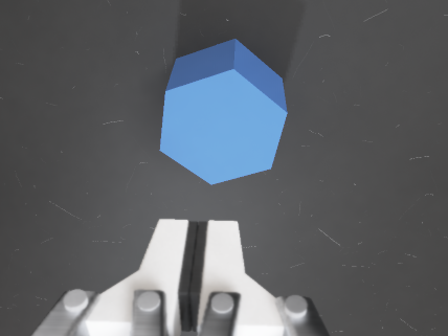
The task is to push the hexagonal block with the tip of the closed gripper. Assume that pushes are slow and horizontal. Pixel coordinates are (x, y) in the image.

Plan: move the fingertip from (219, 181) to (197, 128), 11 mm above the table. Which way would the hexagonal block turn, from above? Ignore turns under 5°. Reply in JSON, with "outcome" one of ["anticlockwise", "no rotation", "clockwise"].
{"outcome": "clockwise"}
